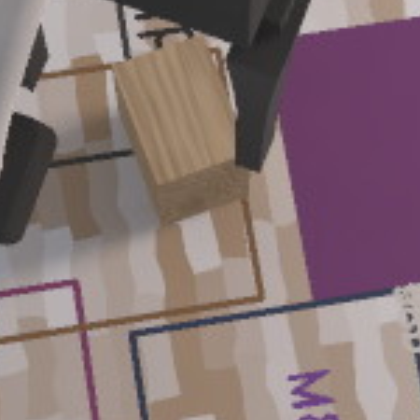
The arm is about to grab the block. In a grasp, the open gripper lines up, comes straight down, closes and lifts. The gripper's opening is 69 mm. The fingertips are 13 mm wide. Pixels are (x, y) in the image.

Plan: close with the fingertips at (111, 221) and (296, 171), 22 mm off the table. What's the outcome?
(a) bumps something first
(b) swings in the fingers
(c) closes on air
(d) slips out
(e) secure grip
e
